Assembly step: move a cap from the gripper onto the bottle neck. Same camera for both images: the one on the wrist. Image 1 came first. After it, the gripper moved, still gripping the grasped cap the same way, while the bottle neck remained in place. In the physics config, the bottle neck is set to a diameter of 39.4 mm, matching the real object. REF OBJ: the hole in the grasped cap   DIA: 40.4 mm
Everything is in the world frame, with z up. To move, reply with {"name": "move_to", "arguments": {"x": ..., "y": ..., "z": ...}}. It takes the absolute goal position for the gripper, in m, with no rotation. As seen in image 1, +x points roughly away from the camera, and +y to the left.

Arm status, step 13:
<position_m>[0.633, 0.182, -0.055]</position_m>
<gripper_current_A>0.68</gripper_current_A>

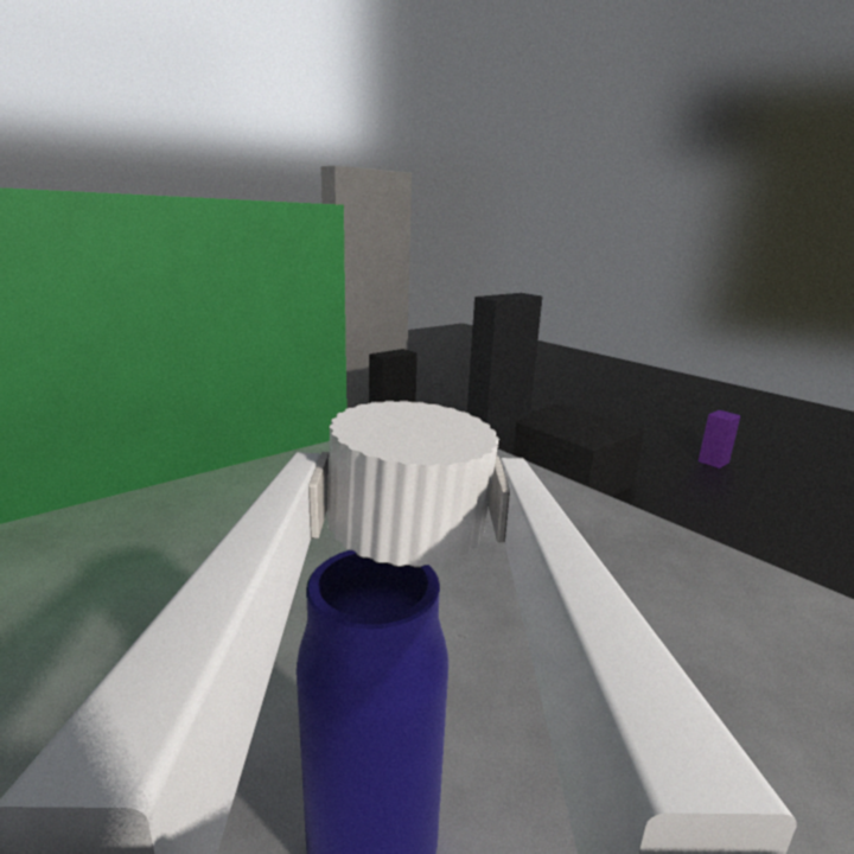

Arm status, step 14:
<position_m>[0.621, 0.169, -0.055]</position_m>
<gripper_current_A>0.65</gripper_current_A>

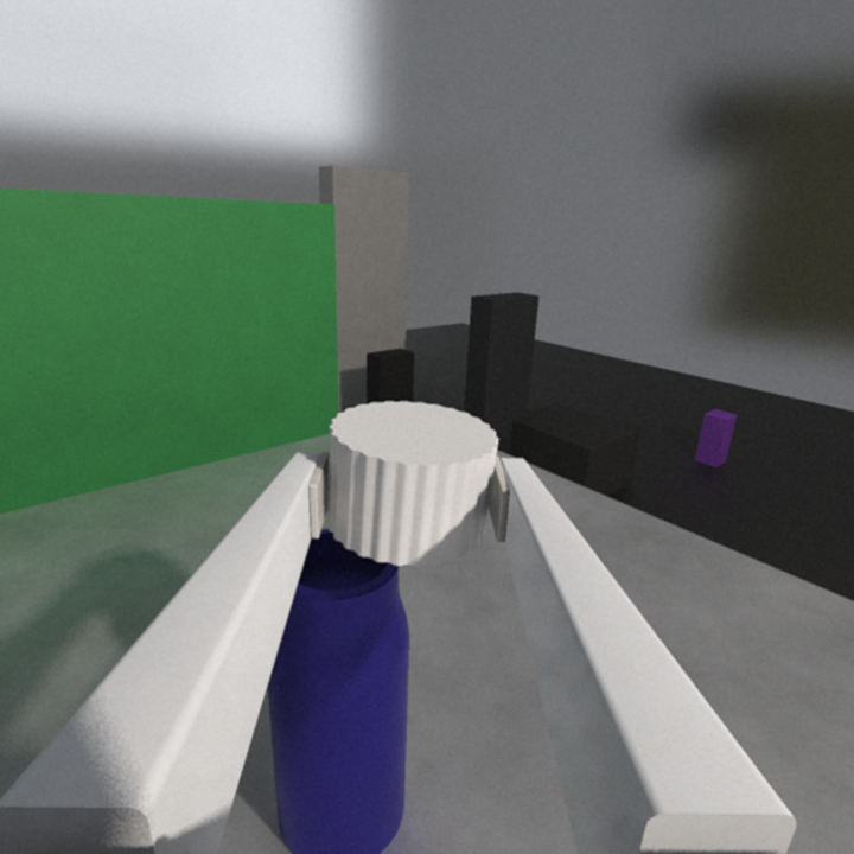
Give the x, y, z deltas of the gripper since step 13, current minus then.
[-0.012, -0.013, 0.000]
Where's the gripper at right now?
[0.621, 0.169, -0.055]
